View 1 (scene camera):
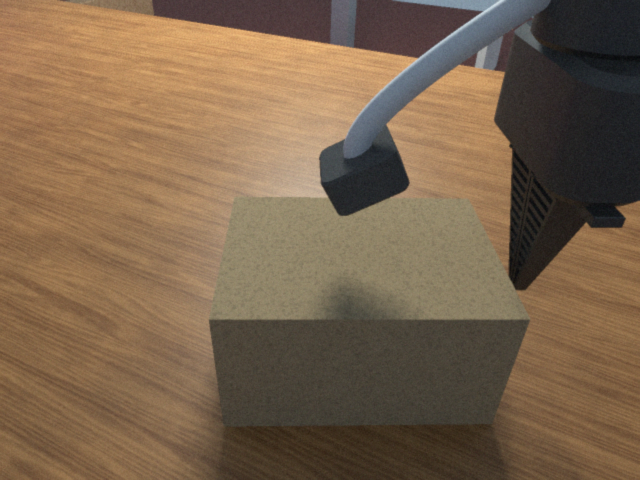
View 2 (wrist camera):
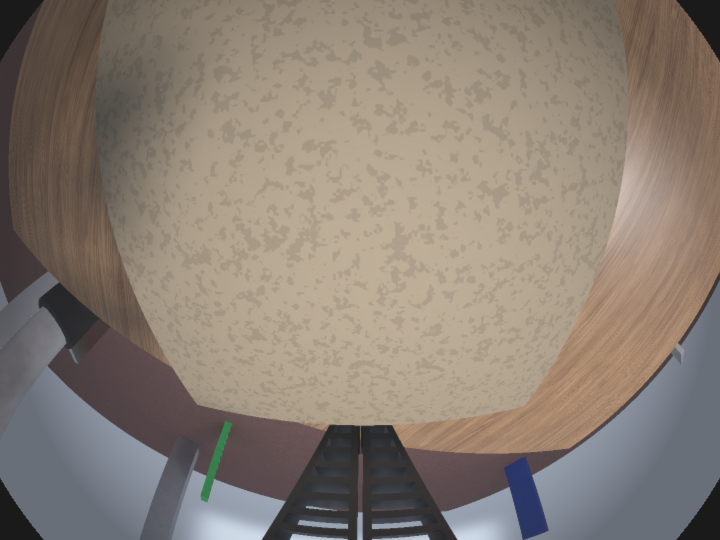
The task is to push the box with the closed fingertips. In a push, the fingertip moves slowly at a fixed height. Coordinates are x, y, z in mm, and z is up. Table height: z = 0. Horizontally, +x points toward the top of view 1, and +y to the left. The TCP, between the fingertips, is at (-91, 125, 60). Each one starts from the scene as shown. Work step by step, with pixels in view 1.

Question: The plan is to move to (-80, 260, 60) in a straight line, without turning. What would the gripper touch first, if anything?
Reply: Path of the gripper's tip: (516, 285) to (307, 270)
Height above the table: 60 mm to 60 mm
After 15 mm, a finger hits the box at (490, 242).
Answer: The box

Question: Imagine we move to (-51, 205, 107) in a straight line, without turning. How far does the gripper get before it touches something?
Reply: Path of the gripper's tip: (516, 285) to (393, 188)
Height above the table: 60 mm to 107 mm
After 19 mm, a finger hits the box at (485, 232).
Answer: About 19 mm

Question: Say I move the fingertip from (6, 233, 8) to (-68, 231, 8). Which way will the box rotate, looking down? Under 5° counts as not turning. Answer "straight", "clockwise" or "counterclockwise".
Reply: Center of mass: (355, 303)
Path: (339, 255) to (345, 316)
Looking along the push, its line passes 3 mm right of the center of mass.
That leaves almost no lever to turn it.
Answer: straight

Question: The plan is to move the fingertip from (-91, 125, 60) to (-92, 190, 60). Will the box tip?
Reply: Center of mass: (355, 303)
Path: (516, 285) to (416, 285)
The push is 60 mm up, and the edge of the base is 82 mm past the center of mass.
Tipping takes table friction over about 1.4, and most tables have less.
Answer: No.

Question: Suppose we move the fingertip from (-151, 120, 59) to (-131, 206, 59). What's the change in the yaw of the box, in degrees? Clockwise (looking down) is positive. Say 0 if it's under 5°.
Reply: Center of mass: (355, 303)
Path: (560, 358) to (398, 329)
Looking along the push, its line passes 32 mm left of the center of mass.
Pushing on the left turns it clockwise.
Answer: 11
